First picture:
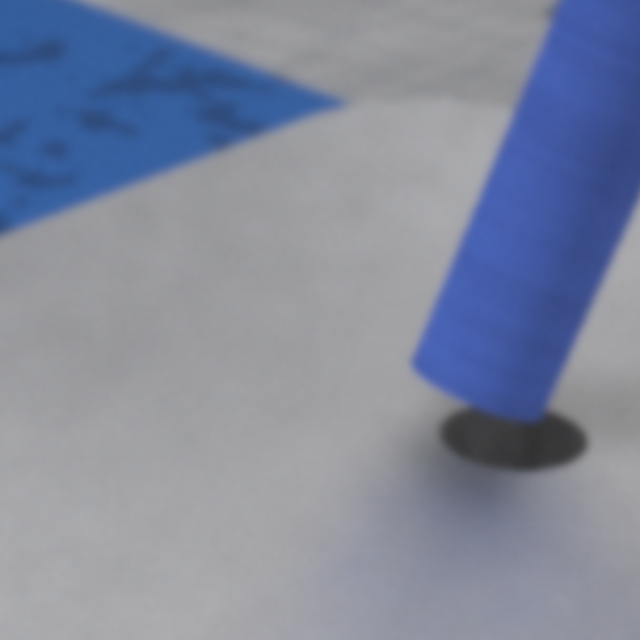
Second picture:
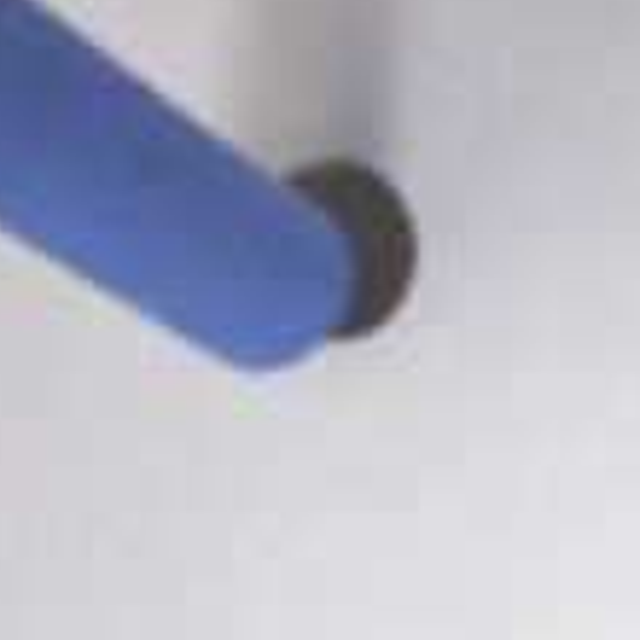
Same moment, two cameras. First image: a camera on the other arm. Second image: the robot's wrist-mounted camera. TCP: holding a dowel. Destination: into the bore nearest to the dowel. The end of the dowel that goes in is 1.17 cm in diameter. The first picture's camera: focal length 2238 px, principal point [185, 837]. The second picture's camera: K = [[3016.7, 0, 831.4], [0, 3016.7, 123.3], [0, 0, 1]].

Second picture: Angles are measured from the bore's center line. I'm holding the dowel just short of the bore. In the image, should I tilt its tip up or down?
Up

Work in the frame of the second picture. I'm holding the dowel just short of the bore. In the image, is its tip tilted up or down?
Down

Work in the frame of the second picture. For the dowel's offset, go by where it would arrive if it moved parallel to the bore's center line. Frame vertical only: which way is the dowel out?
Toward the bottom

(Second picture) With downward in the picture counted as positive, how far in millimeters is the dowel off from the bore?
+2.1 mm

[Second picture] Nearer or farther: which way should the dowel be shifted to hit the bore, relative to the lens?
Nearer

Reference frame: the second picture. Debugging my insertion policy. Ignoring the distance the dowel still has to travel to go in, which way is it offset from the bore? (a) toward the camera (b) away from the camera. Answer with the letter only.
b

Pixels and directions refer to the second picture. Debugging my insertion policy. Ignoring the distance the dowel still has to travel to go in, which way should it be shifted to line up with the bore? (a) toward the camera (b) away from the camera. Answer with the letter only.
a
